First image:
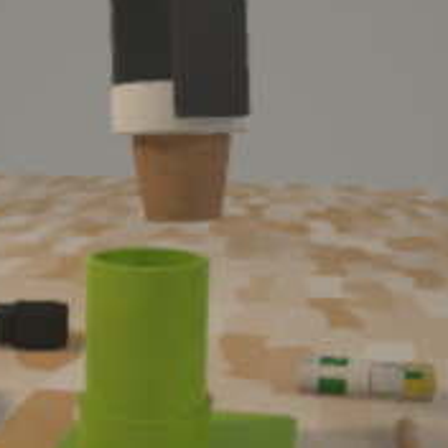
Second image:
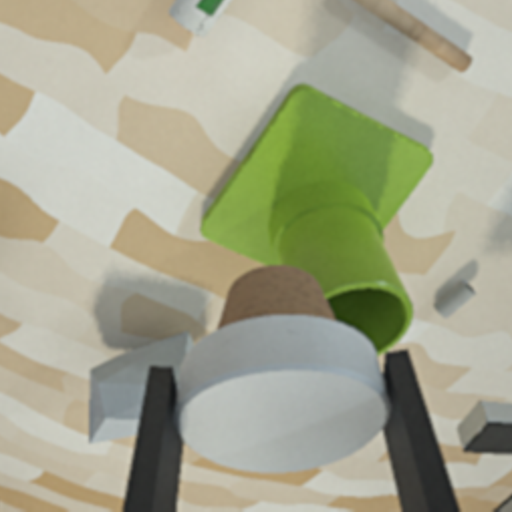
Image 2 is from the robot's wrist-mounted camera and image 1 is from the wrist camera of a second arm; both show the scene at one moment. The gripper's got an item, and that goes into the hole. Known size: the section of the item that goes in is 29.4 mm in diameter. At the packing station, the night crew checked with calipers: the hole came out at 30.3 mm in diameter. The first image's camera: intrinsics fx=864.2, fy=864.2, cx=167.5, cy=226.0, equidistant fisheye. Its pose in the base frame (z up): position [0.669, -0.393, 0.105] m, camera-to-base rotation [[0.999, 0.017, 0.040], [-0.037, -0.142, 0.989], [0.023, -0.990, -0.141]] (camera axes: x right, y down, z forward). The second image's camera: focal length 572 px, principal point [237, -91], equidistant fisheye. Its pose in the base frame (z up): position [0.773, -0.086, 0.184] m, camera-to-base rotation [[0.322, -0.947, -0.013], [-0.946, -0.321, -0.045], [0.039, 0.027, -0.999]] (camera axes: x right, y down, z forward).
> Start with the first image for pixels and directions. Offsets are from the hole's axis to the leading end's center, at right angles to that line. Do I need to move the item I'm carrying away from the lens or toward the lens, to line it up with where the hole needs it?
I need to move it toward the lens.
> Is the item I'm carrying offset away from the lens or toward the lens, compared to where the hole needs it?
It's offset away from the lens.
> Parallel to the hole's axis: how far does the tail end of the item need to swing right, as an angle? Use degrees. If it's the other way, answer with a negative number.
3
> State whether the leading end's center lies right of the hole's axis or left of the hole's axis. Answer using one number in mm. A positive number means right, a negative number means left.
10.1
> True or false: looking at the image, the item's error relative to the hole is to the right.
True
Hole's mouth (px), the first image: [147, 257]
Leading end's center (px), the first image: [183, 218]
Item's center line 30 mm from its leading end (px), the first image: [180, 120]
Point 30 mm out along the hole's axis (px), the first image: [150, 148]
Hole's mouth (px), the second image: [354, 326]
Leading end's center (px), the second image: [274, 298]
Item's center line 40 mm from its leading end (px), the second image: [282, 424]
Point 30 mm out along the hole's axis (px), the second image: [379, 402]
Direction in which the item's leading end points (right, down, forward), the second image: [0.01, -0.07, 1.00]
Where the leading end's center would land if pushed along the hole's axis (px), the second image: [272, 282]
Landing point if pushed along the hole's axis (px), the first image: [182, 241]
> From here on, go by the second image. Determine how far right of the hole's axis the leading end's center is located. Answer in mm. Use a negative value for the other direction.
-18.2
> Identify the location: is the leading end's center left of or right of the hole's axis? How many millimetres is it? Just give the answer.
Left, 18.2 mm
